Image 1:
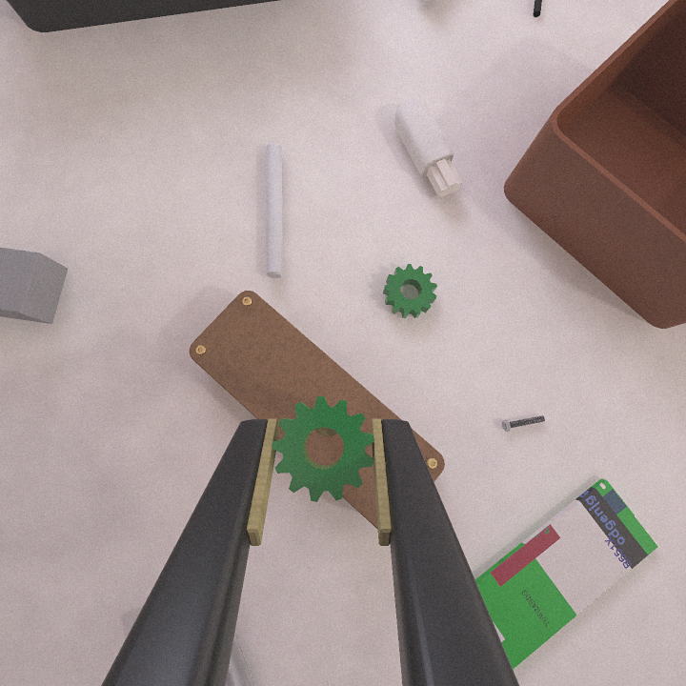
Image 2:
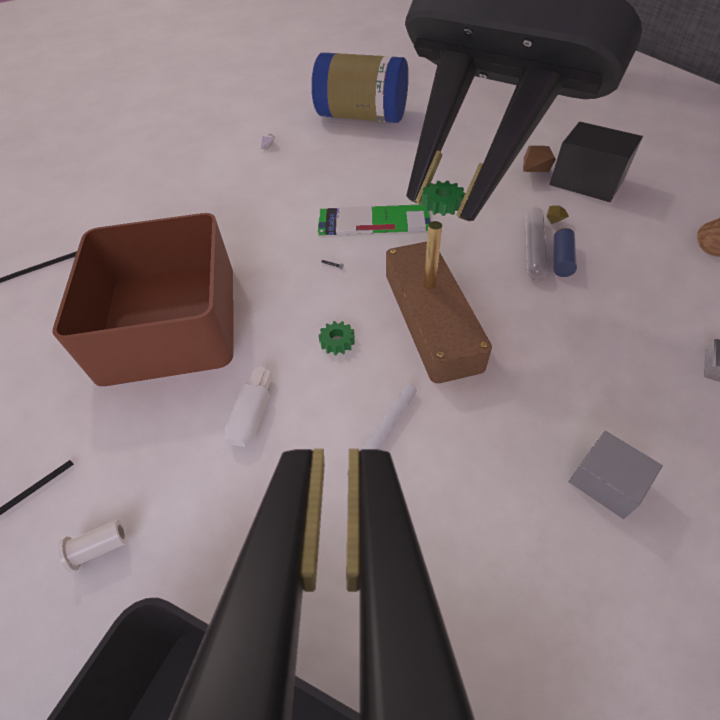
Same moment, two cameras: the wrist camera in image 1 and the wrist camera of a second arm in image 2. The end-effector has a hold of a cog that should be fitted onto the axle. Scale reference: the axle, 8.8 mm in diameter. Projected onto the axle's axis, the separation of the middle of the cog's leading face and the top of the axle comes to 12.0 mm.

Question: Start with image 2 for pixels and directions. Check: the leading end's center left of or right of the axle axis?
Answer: Right
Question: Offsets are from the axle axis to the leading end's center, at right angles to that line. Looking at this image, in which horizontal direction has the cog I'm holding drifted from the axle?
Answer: To the right.
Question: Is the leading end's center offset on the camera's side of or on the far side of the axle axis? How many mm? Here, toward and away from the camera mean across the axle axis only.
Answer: Far side, 5.5 mm
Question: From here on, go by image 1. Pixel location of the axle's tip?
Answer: [327, 421]
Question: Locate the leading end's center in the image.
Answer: [324, 445]
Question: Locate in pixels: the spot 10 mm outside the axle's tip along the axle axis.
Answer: [326, 422]
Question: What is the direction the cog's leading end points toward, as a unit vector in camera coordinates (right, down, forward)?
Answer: [0.00, 0.17, 0.98]
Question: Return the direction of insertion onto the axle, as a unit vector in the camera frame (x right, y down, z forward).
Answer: [0.00, 0.19, 0.98]
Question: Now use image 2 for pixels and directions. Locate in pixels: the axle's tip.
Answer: [435, 225]
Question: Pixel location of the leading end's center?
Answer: [442, 203]
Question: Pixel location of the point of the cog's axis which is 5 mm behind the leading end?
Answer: [443, 196]
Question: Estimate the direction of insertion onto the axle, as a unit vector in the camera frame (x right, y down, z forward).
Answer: [0.05, 0.61, 0.79]
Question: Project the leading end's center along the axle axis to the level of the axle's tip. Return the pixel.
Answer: [440, 220]
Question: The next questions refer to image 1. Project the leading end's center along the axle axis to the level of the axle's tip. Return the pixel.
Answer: [326, 443]
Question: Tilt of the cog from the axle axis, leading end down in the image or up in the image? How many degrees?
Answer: Up, 1°
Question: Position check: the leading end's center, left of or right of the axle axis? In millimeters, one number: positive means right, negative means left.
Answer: -0.3
